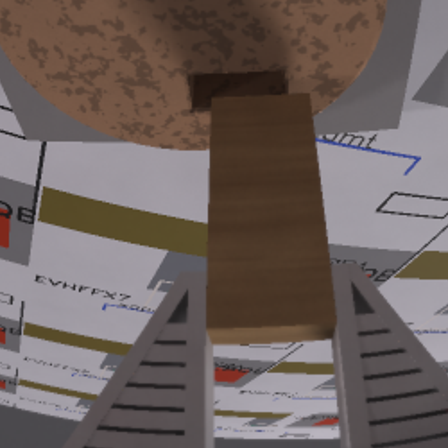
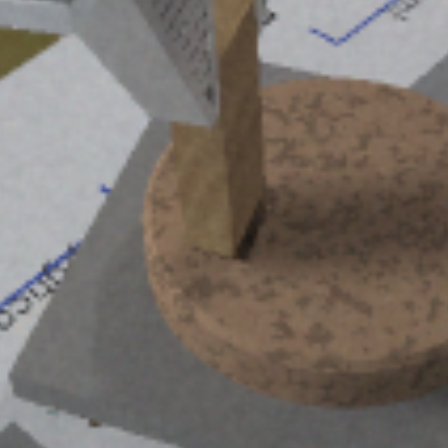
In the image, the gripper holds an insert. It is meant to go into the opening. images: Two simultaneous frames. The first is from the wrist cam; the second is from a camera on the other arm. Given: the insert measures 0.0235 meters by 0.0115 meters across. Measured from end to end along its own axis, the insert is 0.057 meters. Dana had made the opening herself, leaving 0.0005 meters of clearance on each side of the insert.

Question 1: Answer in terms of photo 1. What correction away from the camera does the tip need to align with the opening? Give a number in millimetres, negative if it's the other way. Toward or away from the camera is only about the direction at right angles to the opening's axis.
0
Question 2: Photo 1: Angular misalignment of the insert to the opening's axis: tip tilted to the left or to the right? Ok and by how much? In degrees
0 deg
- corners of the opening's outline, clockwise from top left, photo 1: (186, 76), (285, 72), (285, 106), (192, 110)
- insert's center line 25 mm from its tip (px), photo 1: (265, 197)
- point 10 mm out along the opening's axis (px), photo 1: (237, 121)
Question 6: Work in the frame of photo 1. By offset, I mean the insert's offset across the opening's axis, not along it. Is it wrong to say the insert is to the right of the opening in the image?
No
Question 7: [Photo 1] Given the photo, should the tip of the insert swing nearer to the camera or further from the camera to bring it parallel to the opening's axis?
further
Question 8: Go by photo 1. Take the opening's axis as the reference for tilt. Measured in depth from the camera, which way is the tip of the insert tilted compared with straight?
Toward the camera
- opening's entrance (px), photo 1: (237, 92)
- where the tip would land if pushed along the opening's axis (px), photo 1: (260, 92)
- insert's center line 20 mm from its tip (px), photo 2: (221, 154)
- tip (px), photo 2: (226, 215)
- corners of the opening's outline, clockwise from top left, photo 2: (228, 175), (276, 187), (244, 260), (193, 247)
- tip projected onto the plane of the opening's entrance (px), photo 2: (226, 233)
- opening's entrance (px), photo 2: (235, 216)
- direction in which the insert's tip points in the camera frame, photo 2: [0.09, 0.66, 0.75]
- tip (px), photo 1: (261, 110)
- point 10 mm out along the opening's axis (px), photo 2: (235, 188)
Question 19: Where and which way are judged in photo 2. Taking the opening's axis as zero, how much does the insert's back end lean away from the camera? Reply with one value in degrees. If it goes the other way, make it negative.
1
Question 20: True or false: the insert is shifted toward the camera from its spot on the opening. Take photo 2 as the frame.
True
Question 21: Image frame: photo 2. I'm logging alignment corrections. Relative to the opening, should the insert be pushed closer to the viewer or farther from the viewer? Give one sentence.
It should be pushed farther from the viewer.
